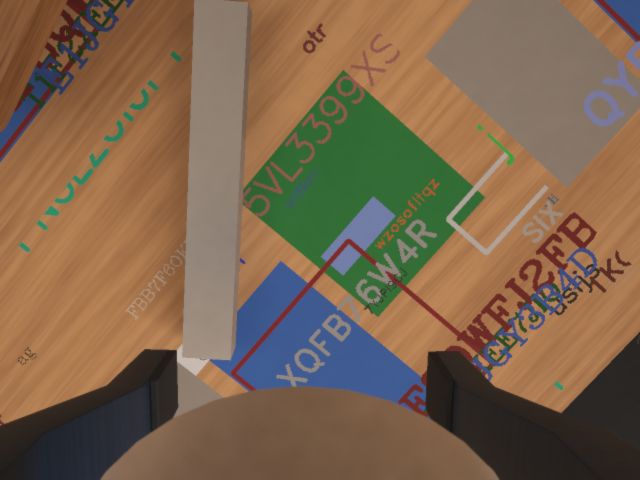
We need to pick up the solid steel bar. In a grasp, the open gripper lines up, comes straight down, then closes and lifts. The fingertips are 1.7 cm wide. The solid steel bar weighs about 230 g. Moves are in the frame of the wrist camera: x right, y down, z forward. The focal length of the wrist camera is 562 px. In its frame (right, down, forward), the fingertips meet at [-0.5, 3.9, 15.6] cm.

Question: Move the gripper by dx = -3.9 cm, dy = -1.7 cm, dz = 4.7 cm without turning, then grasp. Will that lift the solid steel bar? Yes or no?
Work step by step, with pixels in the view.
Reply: Open fingertips: [101, 300] and [293, 301]
Their height above the table: 0.7 cm
Way in: clear.
The fingers overlap it by 0.7 cm from their tips.
Width at the pads: 1.8 cm
Once gripped, the pads press on it head-on.
Weight: about 230 g
Center of mass: [216, 187], 4.2 cm horizontally from the middle of where it's gripped
The pads can hold that.
Answer: Yes

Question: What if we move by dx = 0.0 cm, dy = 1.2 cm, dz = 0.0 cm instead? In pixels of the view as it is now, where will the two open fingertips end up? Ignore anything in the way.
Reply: [177, 422] and [426, 423]

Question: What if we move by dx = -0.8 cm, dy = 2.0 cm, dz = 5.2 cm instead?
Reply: [191, 397] and [377, 398]

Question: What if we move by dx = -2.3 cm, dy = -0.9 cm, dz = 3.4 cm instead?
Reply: [134, 328] and [339, 329]

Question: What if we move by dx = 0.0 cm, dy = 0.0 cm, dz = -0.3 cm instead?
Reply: [175, 381] and [428, 382]

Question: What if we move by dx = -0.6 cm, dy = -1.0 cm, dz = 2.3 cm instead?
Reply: [178, 329] and [395, 330]

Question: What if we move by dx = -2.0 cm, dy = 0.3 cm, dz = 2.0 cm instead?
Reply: [128, 374] and [350, 375]
